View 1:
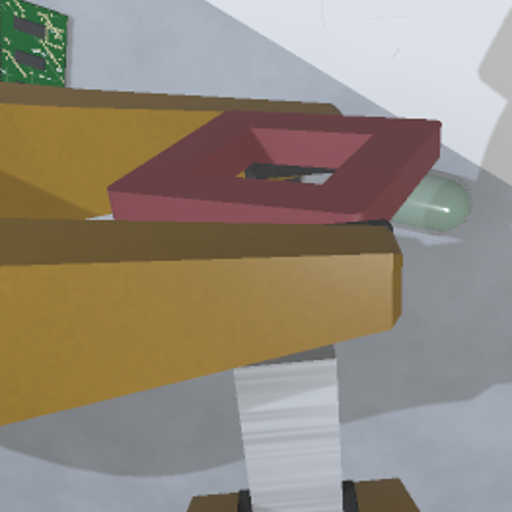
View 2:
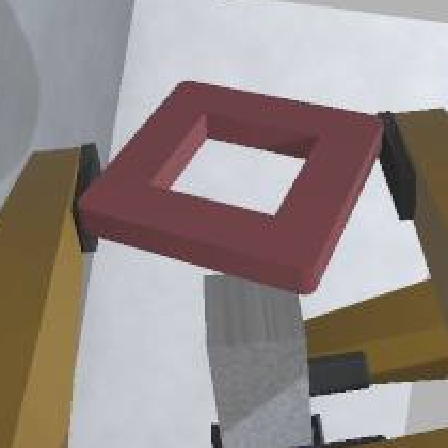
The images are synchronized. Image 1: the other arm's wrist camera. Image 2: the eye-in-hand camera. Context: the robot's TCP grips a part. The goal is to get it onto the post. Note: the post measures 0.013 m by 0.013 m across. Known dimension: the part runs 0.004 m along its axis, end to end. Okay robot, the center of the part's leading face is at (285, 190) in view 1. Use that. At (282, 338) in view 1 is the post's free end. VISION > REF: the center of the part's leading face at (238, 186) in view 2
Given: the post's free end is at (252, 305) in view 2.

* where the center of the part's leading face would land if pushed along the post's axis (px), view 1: (296, 336)
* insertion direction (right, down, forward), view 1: [0.08, 0.80, 0.59]

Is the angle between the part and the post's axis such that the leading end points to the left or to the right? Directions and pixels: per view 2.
left
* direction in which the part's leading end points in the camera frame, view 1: [0.08, 0.78, 0.62]
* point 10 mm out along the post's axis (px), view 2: (246, 251)
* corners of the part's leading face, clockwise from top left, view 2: (184, 103), (384, 143), (312, 300), (77, 233)
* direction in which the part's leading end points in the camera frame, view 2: [0.08, 0.84, 0.53]

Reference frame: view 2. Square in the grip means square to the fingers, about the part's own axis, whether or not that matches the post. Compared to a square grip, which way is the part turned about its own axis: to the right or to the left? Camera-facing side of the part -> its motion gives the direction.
left

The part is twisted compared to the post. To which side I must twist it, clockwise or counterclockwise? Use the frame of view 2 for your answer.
Counterclockwise

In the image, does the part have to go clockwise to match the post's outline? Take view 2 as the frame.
No.
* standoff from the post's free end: 19 mm
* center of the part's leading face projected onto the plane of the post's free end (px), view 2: (250, 294)

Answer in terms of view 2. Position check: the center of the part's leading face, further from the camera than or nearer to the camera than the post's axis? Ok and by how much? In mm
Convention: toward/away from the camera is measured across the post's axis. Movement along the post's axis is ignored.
2 mm further

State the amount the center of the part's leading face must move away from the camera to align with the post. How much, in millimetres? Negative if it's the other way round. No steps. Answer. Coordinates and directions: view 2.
-2
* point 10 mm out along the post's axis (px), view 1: (275, 267)
